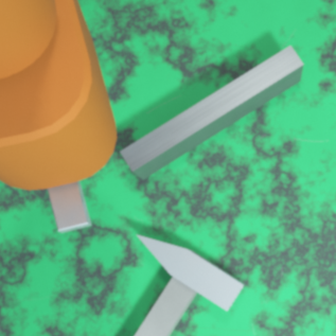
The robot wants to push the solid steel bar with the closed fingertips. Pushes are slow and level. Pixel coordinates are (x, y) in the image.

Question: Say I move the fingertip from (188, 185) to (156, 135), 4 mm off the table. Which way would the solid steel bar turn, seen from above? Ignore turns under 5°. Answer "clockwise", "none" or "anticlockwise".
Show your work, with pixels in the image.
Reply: In the image, it goes mostly up.
The center of mass is at (214, 114). Projected to the push's height, it's at (216, 119).
The push's line passes left of the center of mass.
Pushing up, left of the center of mass, turns it clockwise.
Answer: clockwise
